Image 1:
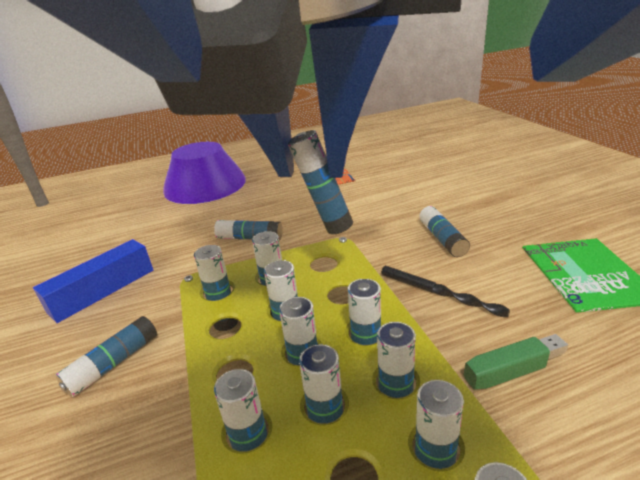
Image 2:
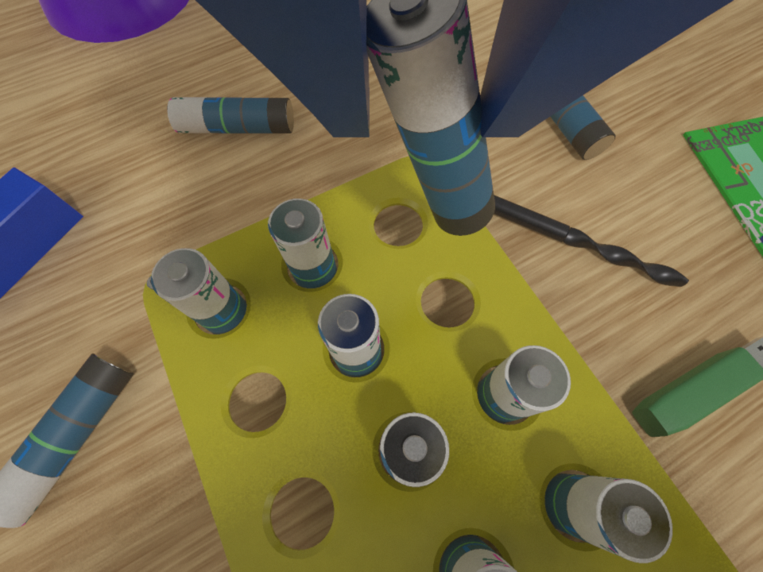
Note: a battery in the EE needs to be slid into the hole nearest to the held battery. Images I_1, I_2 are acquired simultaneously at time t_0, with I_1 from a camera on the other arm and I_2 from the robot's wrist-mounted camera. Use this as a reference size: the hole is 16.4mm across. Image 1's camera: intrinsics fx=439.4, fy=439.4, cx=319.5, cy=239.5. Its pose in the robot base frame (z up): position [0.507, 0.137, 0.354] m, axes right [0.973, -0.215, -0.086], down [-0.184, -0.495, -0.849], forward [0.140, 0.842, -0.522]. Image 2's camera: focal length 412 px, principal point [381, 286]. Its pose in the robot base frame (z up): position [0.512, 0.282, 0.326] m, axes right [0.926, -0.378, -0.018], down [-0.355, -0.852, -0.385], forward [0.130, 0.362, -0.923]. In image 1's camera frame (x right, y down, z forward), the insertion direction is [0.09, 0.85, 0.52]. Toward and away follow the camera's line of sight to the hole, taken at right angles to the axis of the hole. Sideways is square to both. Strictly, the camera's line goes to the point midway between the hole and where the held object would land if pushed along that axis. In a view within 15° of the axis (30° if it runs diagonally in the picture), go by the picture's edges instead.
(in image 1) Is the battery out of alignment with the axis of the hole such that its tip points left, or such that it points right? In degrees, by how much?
Right, 17 degrees

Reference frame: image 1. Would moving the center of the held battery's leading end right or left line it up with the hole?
Left

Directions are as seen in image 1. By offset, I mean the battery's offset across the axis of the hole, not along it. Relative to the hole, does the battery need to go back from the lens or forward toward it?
Forward toward the lens, 9.9 mm.

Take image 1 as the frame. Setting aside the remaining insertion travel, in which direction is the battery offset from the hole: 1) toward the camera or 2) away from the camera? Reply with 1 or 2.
2

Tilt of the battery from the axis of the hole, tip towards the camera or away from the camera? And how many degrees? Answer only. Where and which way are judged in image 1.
Towards, 2 degrees

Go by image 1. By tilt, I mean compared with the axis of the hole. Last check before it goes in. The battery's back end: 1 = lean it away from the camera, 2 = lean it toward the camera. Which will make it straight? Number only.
2
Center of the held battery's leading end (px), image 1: [340, 226]
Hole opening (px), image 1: [342, 292]
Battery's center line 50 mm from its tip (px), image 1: [301, 136]
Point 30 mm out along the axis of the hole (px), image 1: [338, 244]
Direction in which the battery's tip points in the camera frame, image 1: [0.38, 0.81, 0.45]
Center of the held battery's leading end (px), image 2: [463, 209]
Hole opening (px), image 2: [448, 300]
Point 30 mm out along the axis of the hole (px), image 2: [464, 255]
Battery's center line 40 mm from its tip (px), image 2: [426, 71]
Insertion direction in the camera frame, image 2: [0.02, 0.38, 0.92]
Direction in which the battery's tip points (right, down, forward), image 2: [0.32, 0.35, 0.88]
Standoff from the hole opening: 34.3 mm
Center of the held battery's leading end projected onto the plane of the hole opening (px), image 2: [445, 270]
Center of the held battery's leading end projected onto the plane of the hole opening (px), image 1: [344, 281]
